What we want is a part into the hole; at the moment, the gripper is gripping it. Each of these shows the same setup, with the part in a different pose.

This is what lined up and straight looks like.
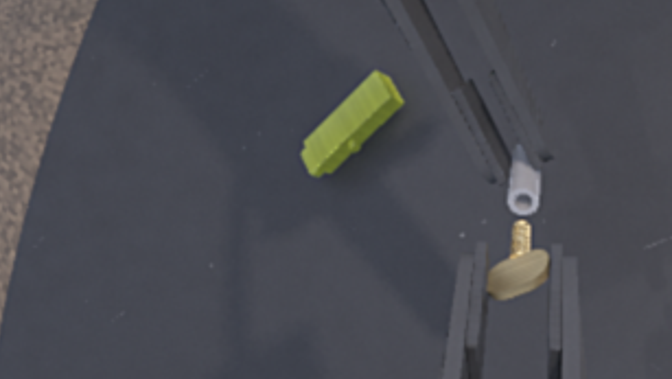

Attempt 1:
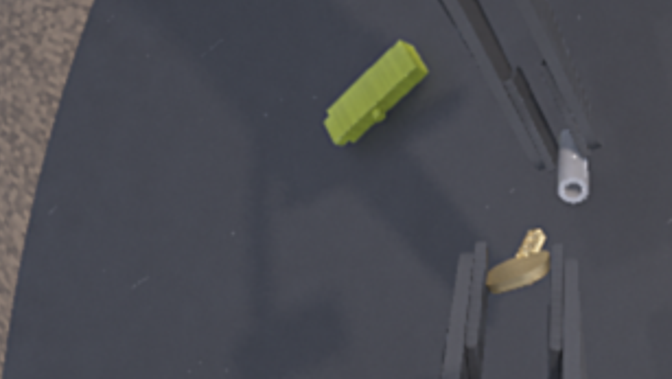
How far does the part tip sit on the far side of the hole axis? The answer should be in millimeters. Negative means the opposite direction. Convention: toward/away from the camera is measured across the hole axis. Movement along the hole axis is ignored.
-0.1
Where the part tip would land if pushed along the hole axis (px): (537, 189)

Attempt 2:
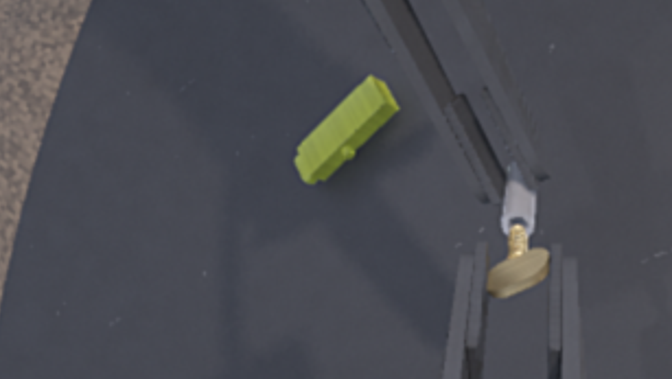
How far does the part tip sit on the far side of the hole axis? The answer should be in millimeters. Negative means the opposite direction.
1.3
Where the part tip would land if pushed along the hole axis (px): (517, 230)

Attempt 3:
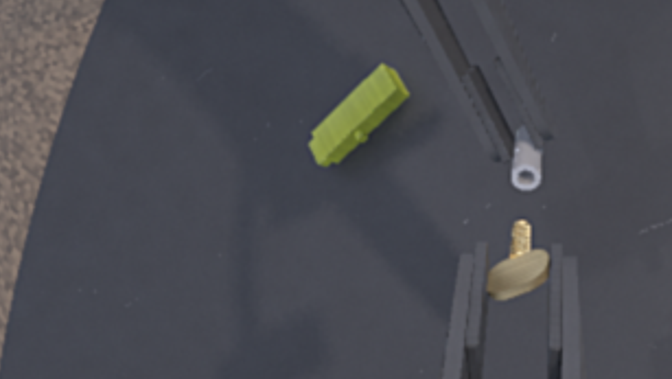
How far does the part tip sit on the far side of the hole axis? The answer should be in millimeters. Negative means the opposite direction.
-2.0
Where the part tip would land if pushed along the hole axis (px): (525, 170)

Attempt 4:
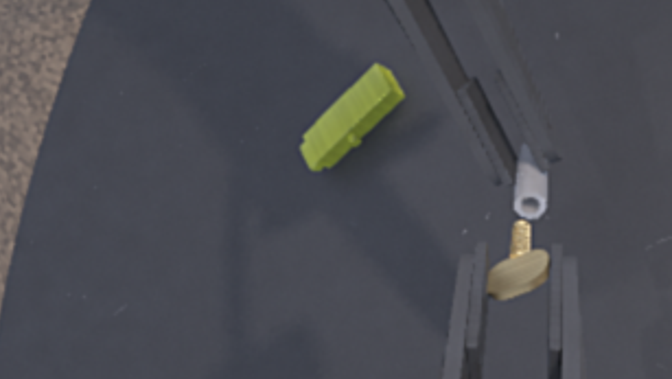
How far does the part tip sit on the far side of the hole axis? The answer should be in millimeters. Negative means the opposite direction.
2.2
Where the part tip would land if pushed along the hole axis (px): (522, 213)

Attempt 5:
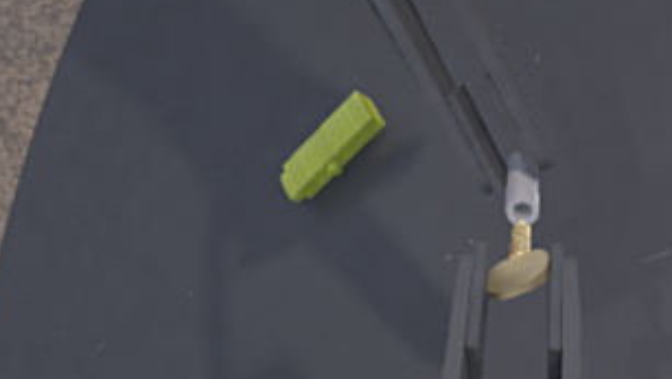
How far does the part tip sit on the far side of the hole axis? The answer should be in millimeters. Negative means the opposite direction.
2.8
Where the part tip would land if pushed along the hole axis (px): (521, 222)

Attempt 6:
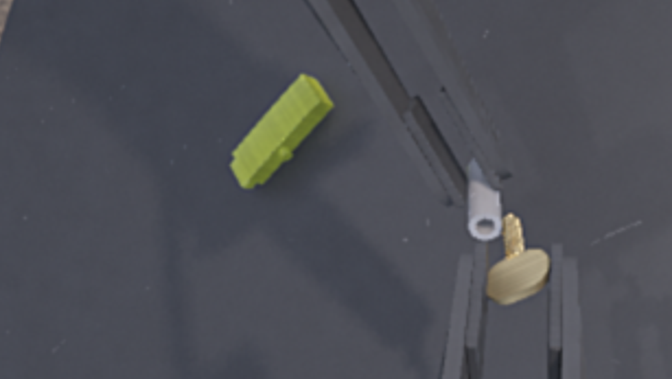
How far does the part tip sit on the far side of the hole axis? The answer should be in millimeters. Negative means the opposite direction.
-0.9
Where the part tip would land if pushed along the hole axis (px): (509, 221)

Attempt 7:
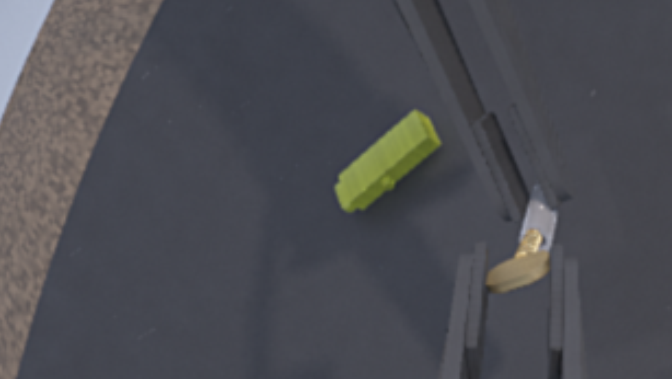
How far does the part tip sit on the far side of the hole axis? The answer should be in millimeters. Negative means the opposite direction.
-1.3
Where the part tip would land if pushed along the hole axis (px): (533, 235)
